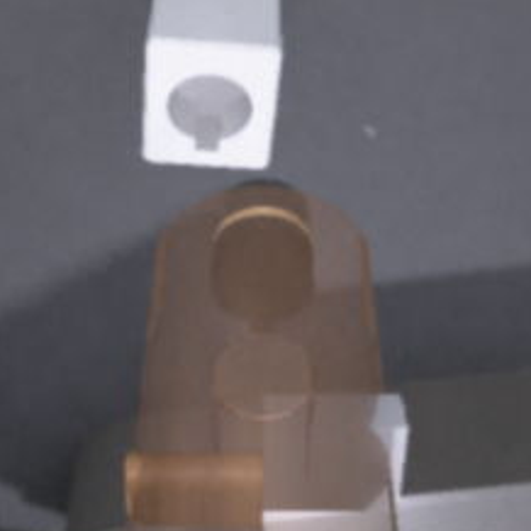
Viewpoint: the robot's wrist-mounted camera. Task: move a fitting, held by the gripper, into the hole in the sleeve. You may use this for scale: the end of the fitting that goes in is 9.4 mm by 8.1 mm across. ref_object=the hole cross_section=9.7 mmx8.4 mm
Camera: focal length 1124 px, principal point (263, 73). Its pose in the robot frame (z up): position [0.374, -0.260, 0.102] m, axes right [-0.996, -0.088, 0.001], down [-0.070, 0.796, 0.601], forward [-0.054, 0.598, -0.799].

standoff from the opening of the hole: 15.5 mm
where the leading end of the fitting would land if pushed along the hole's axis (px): (262, 98)
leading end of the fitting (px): (262, 211)

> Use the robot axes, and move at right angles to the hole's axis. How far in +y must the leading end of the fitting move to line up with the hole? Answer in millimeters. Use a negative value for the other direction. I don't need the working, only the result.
1.7

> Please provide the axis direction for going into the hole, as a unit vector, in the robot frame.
[0.00, 0.00, -1.00]

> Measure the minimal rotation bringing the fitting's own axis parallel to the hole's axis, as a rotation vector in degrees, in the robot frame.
[0, 0, 0]
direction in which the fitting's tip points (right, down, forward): [0.00, -0.60, 0.80]
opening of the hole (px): (209, 108)

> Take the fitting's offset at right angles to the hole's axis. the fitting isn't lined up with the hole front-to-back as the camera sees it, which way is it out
forward, toward the camera

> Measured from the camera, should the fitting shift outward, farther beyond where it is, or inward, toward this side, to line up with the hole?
Outward

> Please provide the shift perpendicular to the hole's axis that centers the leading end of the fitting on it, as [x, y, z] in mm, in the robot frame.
[5.0, 1.7, 0.0]

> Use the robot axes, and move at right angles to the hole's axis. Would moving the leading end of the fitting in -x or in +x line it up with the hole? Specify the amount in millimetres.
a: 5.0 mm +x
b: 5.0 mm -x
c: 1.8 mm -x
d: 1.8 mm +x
a
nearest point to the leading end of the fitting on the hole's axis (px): (202, 222)
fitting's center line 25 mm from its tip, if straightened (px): (262, 472)
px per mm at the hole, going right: 10.4

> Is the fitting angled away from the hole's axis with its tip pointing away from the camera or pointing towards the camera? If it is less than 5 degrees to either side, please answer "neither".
neither
